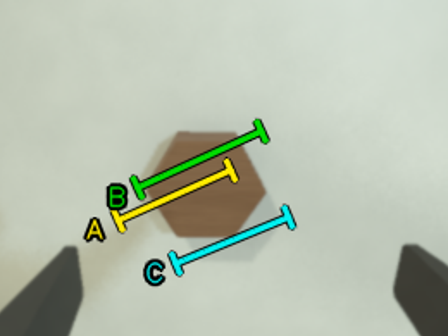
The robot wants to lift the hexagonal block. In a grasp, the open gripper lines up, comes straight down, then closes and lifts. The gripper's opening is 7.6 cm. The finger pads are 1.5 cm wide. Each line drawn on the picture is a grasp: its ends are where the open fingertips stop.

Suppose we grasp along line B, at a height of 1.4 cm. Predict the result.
It's held firmly, and lifts cleanly.
